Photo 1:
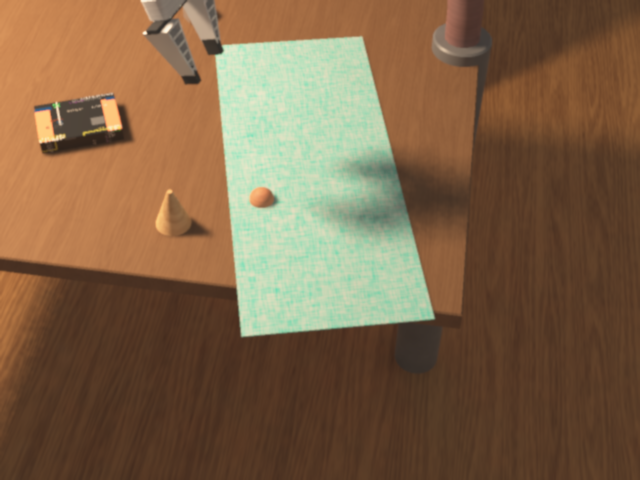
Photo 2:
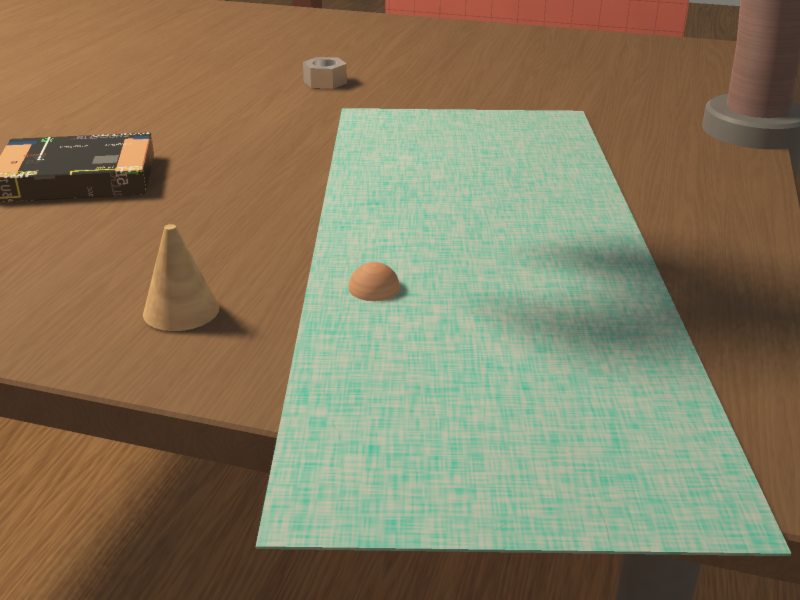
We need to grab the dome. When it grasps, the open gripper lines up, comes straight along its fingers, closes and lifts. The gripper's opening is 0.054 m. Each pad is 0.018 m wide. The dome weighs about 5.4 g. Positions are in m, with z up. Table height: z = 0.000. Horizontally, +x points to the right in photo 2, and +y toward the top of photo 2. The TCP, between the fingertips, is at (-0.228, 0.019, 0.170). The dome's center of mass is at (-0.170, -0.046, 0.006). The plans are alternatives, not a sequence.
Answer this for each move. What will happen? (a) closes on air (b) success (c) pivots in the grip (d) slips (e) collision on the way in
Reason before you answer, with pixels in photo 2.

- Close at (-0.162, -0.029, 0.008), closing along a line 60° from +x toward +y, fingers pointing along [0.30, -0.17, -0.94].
Open fingertips: (363, 282) and (406, 247)
Their height above the table: 0.008 m
Way in: a finger hits the dome at (359, 276).
Answer: e

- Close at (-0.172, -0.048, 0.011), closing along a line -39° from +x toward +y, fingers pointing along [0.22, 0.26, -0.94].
Open fingertips: (338, 261) and (404, 289)
Their height above the table: 0.011 m
Way in: clear.
The fingers overlap it by 0.005 m from their tips.
They meet a corner or a slope.
That's too steep for friction to hold.
Answer: d
